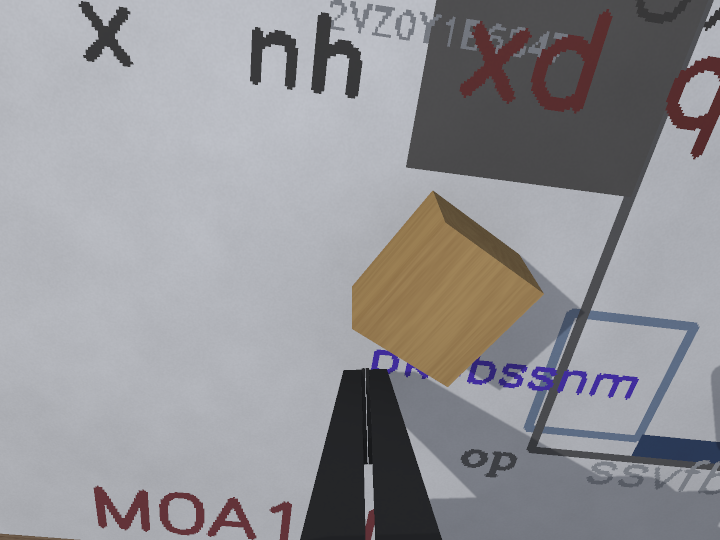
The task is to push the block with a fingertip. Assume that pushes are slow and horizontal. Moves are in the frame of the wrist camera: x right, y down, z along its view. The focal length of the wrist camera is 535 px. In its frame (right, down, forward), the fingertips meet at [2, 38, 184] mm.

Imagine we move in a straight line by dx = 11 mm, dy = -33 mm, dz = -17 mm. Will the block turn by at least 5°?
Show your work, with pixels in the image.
The push goes from [365, 380] to [400, 285].
In the image, it goes mostly up.
The center of mass is at [440, 289].
The push's line passes left of the center of mass.
Pushing up, left of the center of mass, turns it clockwise.
Answer: Yes

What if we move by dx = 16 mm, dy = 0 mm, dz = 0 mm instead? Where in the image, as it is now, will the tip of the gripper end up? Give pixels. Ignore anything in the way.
[412, 380]

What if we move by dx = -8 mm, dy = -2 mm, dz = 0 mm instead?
[342, 375]
